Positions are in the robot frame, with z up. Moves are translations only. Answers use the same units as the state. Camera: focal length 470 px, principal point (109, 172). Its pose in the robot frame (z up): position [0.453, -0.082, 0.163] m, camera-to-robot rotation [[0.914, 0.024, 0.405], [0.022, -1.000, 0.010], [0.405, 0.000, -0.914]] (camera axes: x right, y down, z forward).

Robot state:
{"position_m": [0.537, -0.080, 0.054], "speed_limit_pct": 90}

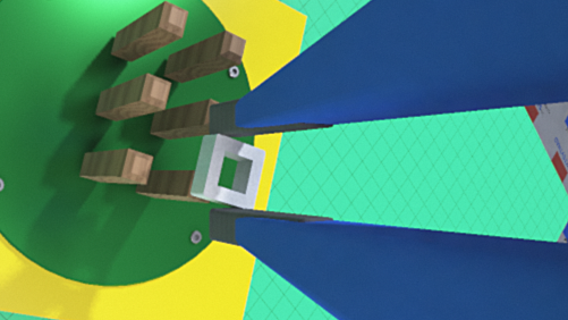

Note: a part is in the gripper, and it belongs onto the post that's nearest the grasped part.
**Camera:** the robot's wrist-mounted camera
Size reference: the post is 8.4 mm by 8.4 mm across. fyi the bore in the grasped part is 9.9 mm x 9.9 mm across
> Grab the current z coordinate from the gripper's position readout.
0.054 m
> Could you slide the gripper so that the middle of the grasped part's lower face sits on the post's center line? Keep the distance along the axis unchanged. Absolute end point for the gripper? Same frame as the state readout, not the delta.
[0.537, -0.084, 0.054]
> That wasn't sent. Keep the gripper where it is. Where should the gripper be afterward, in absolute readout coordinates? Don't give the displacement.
[0.537, -0.080, 0.054]
